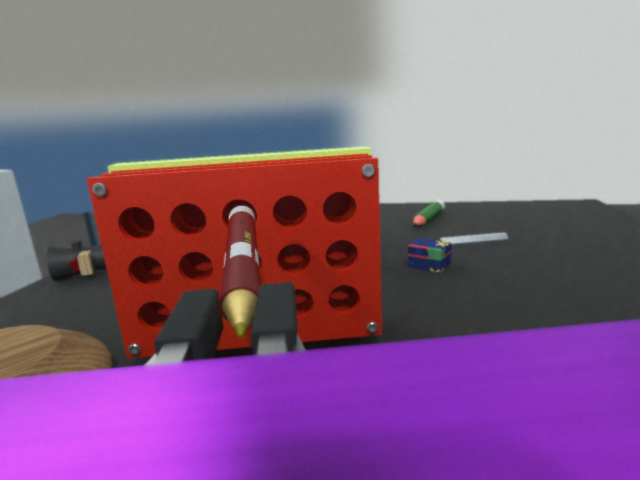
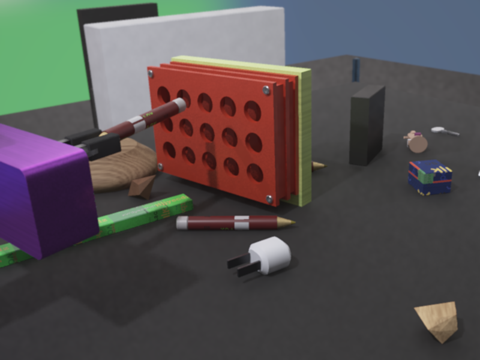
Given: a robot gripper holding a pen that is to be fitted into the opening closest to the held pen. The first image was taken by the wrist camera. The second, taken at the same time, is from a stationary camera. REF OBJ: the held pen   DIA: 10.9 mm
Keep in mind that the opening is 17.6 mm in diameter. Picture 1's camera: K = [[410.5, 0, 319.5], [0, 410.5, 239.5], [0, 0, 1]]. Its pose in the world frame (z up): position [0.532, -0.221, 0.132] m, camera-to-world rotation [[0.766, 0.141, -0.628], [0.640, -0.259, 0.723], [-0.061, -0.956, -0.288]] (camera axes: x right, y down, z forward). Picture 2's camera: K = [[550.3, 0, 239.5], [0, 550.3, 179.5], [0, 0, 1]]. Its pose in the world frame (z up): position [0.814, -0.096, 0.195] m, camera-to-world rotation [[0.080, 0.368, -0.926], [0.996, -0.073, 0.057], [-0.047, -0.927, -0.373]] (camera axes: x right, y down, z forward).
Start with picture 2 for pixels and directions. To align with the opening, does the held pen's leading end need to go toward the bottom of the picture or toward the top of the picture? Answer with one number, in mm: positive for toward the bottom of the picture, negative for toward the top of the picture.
4.3
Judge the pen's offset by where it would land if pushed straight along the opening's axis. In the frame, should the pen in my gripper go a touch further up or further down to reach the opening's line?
down
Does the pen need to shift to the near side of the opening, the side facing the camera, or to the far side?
far
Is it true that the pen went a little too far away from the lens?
No
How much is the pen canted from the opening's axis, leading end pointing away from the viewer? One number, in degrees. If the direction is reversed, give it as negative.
4
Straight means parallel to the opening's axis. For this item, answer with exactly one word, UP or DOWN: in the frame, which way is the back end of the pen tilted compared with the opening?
DOWN
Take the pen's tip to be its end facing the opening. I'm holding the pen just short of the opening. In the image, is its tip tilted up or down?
Up
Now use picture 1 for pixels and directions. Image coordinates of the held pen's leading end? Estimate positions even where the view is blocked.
[242, 217]
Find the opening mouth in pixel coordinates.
[239, 216]
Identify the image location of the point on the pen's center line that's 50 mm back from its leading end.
[241, 263]
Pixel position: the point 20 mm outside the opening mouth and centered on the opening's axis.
[234, 226]
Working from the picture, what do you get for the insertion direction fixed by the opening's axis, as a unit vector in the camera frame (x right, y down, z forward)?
[-0.07, -0.28, 0.96]
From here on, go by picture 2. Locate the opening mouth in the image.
[204, 103]
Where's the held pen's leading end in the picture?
[181, 104]
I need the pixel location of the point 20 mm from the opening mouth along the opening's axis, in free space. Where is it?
[187, 108]
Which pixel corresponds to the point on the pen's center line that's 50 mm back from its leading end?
[135, 125]
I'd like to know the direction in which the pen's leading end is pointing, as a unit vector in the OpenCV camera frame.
[0.58, -0.39, 0.71]
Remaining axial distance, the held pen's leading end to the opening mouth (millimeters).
30.5 mm
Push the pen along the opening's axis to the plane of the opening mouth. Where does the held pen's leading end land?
[209, 96]
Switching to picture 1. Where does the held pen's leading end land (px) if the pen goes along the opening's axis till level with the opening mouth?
[248, 203]
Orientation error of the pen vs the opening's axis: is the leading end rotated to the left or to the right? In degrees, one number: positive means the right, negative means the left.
-6
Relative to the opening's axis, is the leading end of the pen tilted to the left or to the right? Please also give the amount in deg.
Left, 6°
